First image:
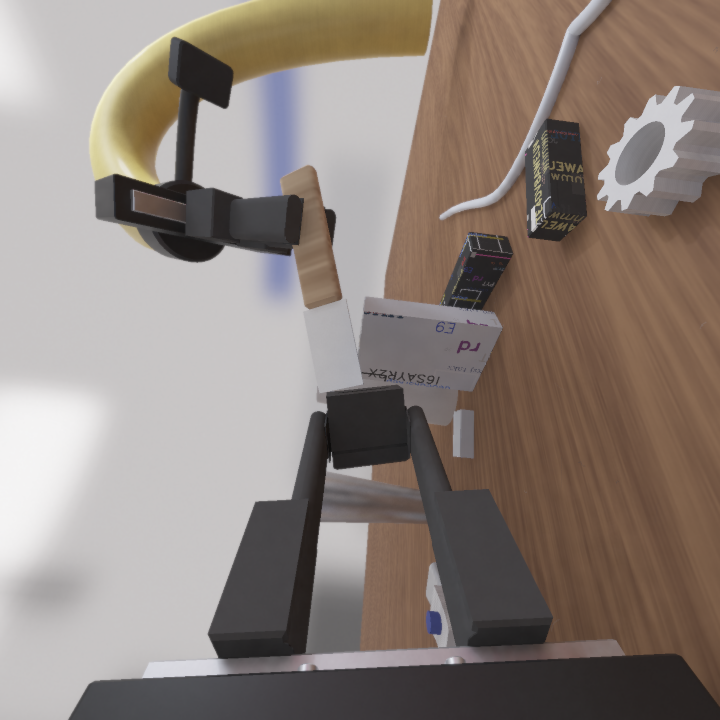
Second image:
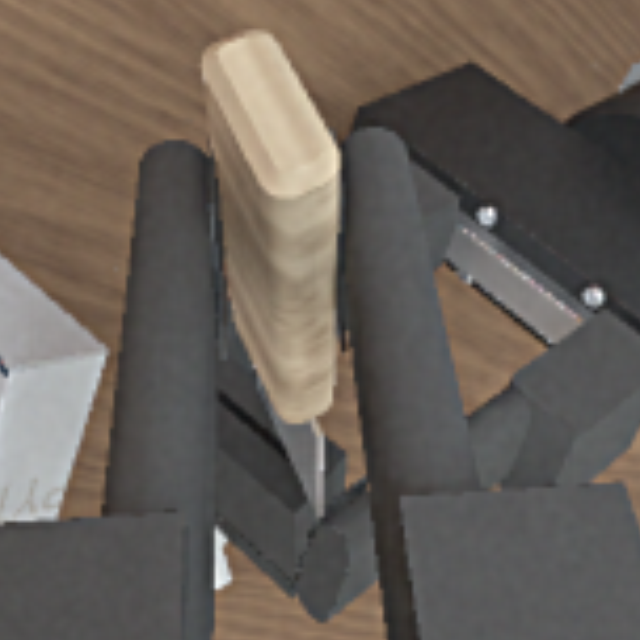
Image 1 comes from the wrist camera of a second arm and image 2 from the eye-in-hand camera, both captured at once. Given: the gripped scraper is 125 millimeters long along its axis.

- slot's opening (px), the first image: (363, 390)
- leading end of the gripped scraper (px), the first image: (340, 388)
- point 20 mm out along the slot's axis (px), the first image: (360, 353)
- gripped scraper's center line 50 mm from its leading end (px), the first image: (323, 299)
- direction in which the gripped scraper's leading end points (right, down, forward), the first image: [0.20, 0.98, -0.07]
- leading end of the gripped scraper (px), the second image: (288, 450)
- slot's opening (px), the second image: (241, 414)
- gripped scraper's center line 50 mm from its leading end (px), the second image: (282, 351)
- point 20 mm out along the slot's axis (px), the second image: (238, 358)
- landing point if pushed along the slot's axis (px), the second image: (288, 455)
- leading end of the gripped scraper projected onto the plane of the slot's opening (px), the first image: (341, 392)

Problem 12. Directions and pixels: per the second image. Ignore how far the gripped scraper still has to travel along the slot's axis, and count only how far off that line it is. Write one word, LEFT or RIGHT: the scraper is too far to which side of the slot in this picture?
RIGHT

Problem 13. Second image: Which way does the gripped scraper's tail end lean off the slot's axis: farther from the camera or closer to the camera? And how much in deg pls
closer, 10°

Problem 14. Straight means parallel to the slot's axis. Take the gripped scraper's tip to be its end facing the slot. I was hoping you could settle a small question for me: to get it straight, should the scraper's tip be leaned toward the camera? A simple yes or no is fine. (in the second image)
Yes

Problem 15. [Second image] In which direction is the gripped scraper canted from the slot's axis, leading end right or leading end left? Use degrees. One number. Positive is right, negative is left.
2

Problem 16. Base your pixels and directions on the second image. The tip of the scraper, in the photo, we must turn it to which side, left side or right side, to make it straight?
left

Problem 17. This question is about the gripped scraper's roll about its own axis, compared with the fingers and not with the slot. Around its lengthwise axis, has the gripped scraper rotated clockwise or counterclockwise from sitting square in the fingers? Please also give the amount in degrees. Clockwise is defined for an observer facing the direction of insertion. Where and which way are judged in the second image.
counterclockwise, 22°

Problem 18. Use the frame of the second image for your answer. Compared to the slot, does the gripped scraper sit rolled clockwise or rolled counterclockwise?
clockwise

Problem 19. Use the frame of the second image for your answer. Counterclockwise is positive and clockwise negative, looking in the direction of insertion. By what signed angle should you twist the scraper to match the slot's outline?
+23°

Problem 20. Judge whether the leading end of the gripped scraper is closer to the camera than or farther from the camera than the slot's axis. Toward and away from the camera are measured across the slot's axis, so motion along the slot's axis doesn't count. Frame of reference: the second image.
closer
